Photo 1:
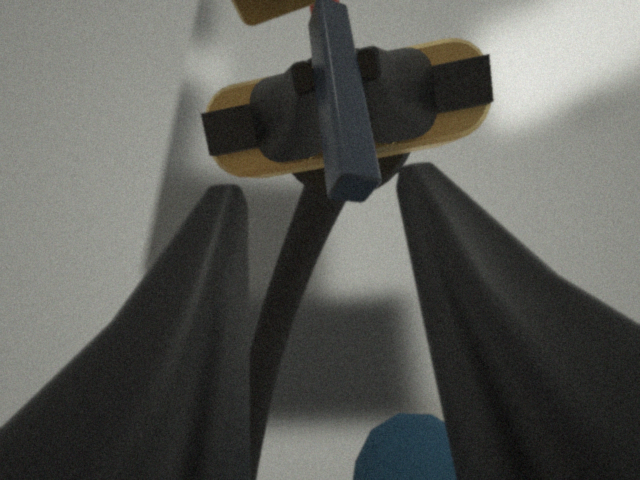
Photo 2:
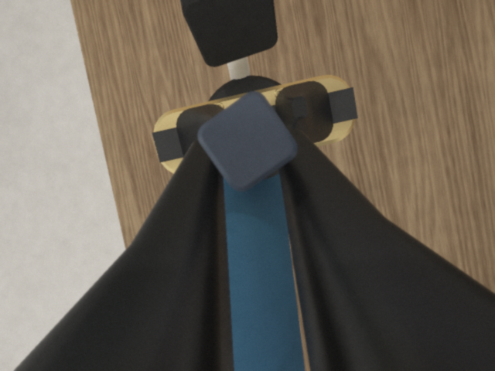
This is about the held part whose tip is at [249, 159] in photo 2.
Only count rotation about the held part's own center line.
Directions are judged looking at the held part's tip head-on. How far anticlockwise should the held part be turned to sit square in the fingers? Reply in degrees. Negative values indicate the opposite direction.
28.8

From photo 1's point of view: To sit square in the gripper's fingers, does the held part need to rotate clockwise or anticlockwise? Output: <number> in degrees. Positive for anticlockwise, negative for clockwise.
28.8
